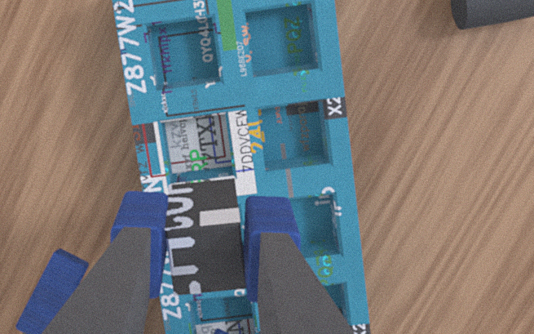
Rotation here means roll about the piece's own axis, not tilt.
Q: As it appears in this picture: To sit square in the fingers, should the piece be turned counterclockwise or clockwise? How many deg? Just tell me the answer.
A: 8 degrees clockwise
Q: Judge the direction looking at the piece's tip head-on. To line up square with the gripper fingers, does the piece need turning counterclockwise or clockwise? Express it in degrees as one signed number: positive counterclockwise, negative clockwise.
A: +8
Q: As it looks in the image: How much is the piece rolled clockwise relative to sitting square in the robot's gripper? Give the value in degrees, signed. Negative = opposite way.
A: -8
